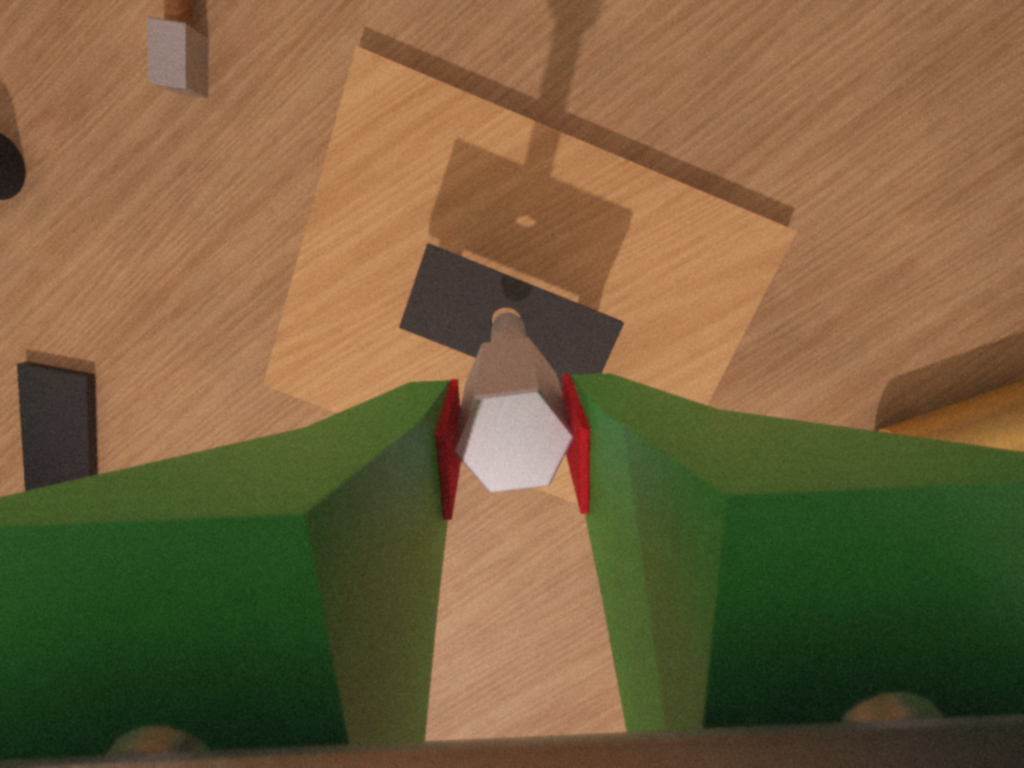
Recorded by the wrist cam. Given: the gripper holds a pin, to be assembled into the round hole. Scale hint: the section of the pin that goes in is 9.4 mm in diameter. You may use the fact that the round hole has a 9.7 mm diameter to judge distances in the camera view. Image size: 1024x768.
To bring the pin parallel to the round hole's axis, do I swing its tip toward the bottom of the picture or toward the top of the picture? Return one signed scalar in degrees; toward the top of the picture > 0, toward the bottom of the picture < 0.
-4
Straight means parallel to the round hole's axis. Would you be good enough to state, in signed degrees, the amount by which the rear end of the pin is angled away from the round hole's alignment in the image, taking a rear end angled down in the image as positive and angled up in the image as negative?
+4°
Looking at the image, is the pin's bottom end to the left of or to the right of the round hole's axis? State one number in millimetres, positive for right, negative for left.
1.2
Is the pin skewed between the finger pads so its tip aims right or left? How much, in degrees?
0 degrees
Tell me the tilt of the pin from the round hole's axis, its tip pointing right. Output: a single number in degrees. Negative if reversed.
-3
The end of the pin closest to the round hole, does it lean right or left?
It leans left.
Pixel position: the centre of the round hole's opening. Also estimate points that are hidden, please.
(506, 323)
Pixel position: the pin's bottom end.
(508, 328)
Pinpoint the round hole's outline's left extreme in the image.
(490, 323)
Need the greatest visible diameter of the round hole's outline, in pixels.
31 px
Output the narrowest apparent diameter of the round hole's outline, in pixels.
31 px
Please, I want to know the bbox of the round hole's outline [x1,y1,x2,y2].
[490, 307, 521, 338]
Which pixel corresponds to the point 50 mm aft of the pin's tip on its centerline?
(510, 384)
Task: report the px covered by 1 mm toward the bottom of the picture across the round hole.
3.2
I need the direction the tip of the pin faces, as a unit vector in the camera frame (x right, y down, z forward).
[-0.02, -0.33, 0.95]
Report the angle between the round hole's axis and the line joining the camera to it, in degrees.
9 degrees
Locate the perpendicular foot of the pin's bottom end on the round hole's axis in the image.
(504, 328)
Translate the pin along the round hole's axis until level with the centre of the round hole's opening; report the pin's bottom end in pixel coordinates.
(509, 323)
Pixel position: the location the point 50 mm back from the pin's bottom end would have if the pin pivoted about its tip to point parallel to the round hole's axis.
(495, 365)
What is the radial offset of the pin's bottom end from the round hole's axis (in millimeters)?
1.2 mm
